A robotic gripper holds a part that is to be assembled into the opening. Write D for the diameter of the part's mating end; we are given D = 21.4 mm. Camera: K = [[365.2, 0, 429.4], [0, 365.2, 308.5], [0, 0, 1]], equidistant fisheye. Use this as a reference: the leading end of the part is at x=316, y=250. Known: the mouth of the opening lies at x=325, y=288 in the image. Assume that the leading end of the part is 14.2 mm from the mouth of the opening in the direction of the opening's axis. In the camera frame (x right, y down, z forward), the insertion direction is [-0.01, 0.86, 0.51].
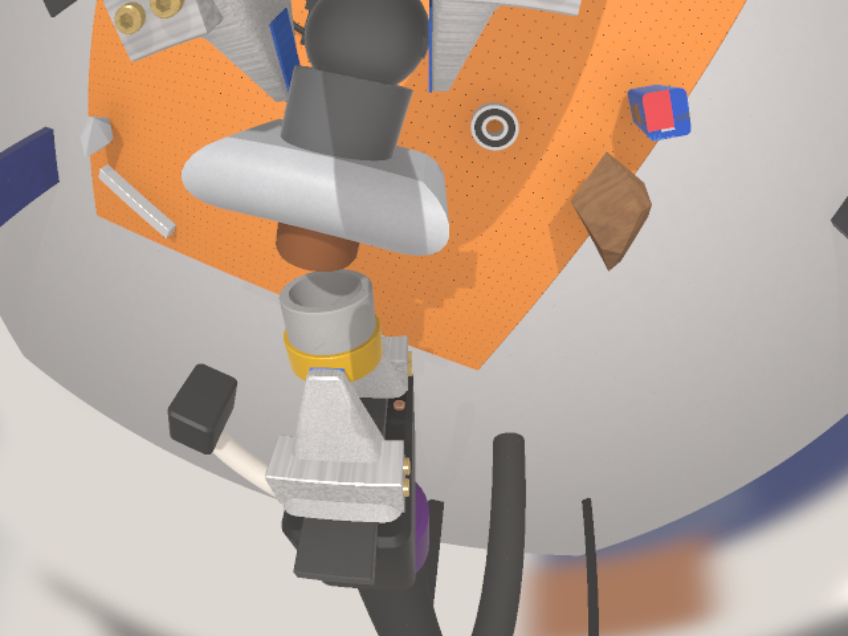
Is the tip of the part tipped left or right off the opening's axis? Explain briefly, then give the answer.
Tip at x=316, y=250
50 mm back along its center line: x=361, y=51
If it were straight, that would be at x=301, y=51
The difference has a component of 58.3 px right
At about 4.55 px/mm, that's 58.3 / 4.55 = 12.8 mm
Its back end leans asin(12.8 / 50) = 15° that way, so its tip points left
Answer: left

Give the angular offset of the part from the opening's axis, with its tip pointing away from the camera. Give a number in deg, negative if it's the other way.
10

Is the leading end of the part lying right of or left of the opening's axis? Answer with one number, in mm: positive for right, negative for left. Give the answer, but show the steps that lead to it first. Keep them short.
Tip at x=316, y=250, opening at x=325, y=288
Gap along the axis ≈ 14.2 mm
Pushed straight in, it lands at x=323, y=298
Its miss has a component of 3.6 px left
Scale that way ≈ 3.5 px/mm
Offset = 3.6 / 3.5 = 1.0 mm
Answer: -1.0

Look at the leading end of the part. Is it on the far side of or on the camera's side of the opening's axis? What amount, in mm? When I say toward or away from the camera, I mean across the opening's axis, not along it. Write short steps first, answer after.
Tip at x=316, y=250, opening at x=325, y=288
Gap along the axis ≈ 14.2 mm
Pushed straight in, it lands at x=323, y=298
Its miss has a component of 9.2 px towards the camera
Scale that way ≈ 1.62 px/mm
Offset = 9.2 / 1.62 = 5.7 mm
Answer: camera's side, 5.7 mm
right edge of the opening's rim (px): x=361, y=282
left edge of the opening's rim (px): x=288, y=294
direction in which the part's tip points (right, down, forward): [-0.30, 0.78, 0.55]
